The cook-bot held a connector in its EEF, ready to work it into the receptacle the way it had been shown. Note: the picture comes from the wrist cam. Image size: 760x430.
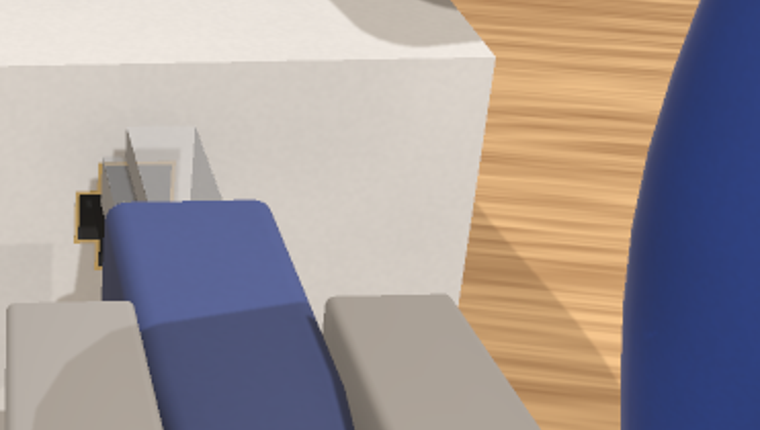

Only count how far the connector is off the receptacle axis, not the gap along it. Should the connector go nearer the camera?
No
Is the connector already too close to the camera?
Yes
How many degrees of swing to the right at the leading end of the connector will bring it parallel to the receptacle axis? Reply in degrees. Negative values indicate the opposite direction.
0
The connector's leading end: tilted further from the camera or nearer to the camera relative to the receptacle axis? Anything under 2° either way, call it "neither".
neither
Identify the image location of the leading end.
(157, 176)
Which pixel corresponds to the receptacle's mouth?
(134, 216)
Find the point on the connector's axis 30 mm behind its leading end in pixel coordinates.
(216, 371)
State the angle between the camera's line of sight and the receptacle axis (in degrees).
33°
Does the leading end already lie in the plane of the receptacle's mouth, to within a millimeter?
no
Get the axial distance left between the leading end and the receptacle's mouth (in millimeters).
4 mm
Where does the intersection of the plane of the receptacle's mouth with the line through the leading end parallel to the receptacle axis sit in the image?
(151, 155)
